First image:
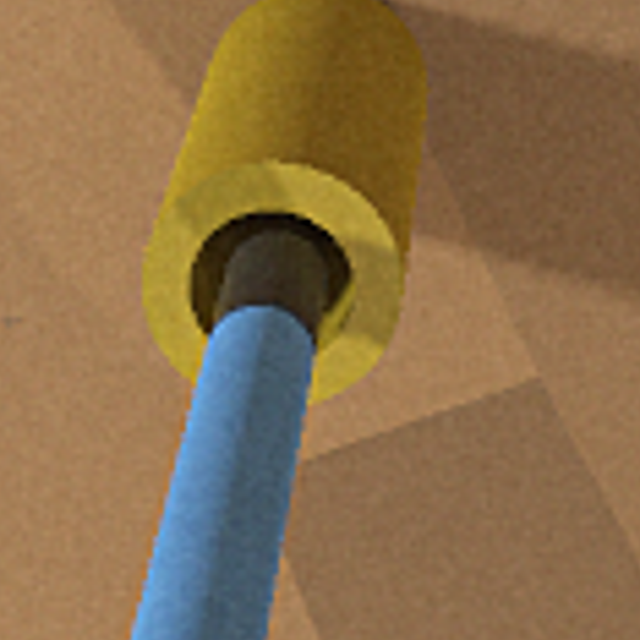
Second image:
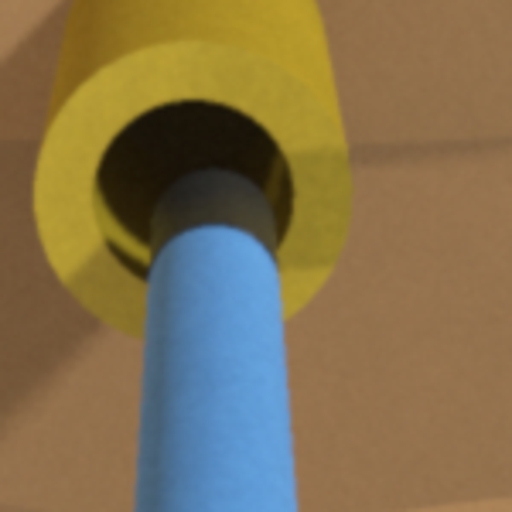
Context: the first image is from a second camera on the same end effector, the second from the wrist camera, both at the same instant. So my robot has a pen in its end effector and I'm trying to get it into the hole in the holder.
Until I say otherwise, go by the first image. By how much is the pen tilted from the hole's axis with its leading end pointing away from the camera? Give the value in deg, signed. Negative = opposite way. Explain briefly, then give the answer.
If it were straight, the pen would be seen about 25° from end-on
It's seen about 25° from end-on
Its tail end leans 25 - 25 = 0°
Answer: 0
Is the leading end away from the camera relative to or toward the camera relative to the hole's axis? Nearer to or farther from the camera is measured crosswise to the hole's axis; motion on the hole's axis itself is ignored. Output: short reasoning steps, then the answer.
The first image: leading end at (277, 274), hole at (270, 290)
The second image: leading end at (213, 224), hole at (193, 197)
Let g be the gap along the axis, d the offset away from the first image's camera, and s the offset to the right in the first image
s ≈ 0.2 mm
In the first image it looks -1.1 mm out along the axis: 0.43 g + 0.9 d = -1.1
In the second image it looks 1.5 mm out along the axis: 0.27 g - 0.63 d + 0.73 s = 1.5
Solving: g = 1.0 mm, d = -1.7 mm
Answer: Toward
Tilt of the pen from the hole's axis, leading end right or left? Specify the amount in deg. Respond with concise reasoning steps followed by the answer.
Leading end at (277, 274)
30 mm back along its center line: (231, 486)
If it were straight, that would be at (229, 486)
The difference has a component of 2.8 px right
At about 16.58 px/mm, that's 2.8 / 16.58 = 0.2 mm
Its tail end leans asin(0.2 / 30) = 0° that way
Answer: 0 deg
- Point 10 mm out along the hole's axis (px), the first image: (256, 353)
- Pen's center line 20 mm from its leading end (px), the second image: (214, 331)
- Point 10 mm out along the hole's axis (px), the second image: (193, 245)
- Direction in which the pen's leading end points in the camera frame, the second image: [0.01, -0.34, 0.94]
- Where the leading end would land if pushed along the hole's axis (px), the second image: (213, 219)
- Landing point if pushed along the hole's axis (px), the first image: (279, 268)
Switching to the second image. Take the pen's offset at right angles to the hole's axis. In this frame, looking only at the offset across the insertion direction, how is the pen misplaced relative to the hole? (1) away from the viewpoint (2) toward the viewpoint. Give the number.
1
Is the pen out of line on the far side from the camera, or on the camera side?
On the far side from the camera, 1.3 mm.
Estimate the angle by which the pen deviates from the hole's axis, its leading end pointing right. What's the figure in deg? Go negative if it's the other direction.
0
